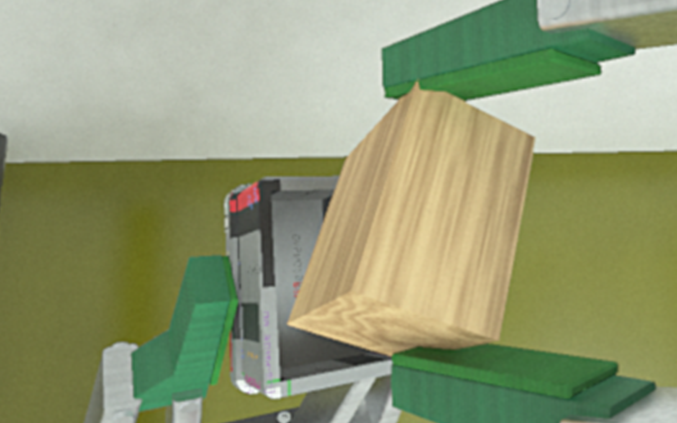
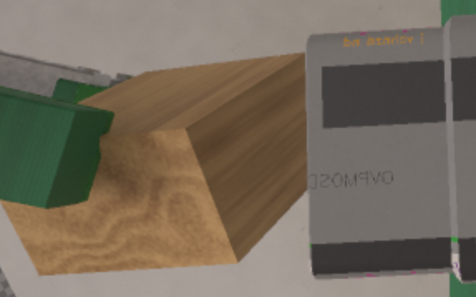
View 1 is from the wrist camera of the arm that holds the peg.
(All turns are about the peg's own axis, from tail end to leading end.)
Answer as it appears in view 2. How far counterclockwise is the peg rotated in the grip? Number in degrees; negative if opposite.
24.4
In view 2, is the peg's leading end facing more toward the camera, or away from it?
Toward
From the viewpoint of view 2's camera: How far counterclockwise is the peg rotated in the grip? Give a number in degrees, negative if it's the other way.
24.4
